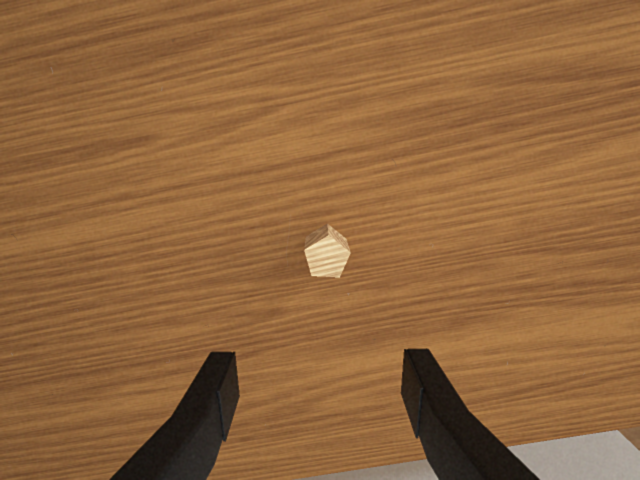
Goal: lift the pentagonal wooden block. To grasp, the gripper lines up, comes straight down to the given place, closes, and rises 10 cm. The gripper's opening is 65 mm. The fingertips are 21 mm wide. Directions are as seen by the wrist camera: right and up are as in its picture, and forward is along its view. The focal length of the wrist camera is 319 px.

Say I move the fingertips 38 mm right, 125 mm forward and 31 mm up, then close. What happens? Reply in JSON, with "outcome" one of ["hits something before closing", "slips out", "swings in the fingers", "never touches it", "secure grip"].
{"outcome": "hits something before closing"}

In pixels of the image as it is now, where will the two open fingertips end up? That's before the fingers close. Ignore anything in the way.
(326, 267) and (408, 266)

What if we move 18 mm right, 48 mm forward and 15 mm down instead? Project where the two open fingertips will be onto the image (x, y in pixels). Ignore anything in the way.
(292, 364) and (411, 362)

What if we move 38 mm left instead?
(140, 374) and (305, 371)

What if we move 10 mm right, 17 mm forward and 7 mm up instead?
(270, 343) and (415, 340)

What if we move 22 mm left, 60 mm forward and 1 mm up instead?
(227, 328) and (338, 327)

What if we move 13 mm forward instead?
(245, 362) and (394, 360)

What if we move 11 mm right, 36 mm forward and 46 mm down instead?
(278, 435) and (406, 433)

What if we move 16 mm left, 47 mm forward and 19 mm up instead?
(230, 303) and (349, 301)
